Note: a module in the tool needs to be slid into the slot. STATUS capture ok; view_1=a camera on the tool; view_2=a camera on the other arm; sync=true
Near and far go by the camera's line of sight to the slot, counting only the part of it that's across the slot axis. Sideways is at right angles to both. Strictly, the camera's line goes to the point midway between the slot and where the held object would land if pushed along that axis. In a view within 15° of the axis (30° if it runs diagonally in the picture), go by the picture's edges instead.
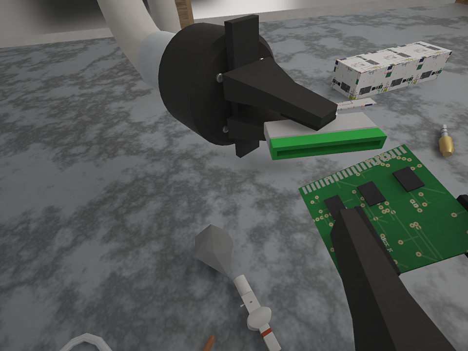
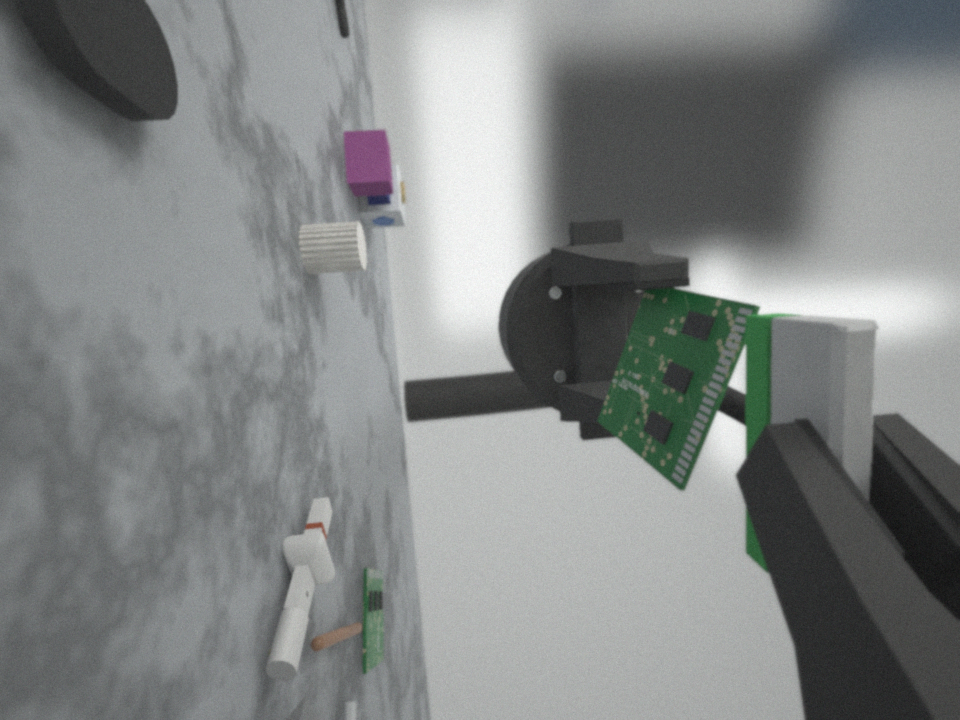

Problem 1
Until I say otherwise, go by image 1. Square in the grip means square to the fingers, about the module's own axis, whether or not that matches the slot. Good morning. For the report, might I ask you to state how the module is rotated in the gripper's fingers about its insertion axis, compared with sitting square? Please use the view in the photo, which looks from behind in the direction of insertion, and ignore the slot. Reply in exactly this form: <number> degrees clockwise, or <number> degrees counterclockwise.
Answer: 20 degrees counterclockwise
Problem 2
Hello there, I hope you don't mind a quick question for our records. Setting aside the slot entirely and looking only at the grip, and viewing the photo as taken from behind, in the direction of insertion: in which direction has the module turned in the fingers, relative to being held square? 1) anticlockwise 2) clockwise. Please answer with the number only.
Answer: 1
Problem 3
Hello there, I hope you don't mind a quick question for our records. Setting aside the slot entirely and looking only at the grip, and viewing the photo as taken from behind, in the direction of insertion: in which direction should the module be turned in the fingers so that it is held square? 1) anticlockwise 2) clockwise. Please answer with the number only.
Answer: 2
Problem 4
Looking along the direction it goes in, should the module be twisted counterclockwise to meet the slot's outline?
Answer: No.
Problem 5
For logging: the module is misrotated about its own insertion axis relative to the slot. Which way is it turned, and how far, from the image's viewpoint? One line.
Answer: counterclockwise 21 degrees
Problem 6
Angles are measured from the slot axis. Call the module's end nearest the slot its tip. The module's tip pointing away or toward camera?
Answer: toward
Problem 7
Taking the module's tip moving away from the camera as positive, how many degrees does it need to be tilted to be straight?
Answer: 14°
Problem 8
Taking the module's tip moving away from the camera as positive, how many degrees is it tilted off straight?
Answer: -14°
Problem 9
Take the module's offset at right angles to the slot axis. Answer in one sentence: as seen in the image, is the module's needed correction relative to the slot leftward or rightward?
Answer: Its needed correction is leftward.
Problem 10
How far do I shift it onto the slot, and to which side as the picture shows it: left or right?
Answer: 2 mm to the left
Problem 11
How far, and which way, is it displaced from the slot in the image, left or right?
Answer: 2 mm right
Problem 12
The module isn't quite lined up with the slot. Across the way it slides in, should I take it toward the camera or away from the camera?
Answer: toward
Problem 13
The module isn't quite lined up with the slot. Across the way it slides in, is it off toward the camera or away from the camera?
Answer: away
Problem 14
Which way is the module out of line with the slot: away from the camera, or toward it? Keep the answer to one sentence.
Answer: It is out of line away from the camera.
